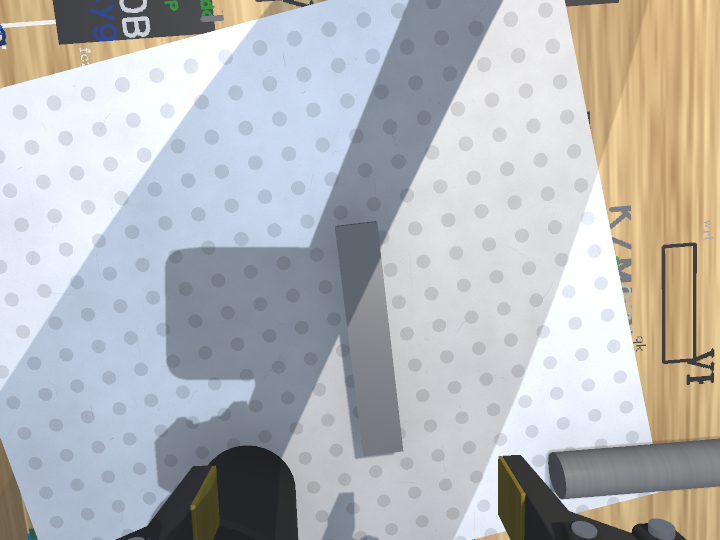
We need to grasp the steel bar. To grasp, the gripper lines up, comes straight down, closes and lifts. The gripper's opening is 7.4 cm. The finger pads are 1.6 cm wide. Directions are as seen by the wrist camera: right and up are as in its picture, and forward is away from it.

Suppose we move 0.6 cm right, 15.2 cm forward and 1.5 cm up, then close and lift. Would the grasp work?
Yes

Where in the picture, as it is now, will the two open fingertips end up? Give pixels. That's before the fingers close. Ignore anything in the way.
(305, 346) and (435, 342)

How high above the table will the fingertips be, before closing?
1.0 cm

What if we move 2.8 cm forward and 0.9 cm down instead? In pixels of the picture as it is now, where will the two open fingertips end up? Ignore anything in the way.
(243, 484) and (473, 476)
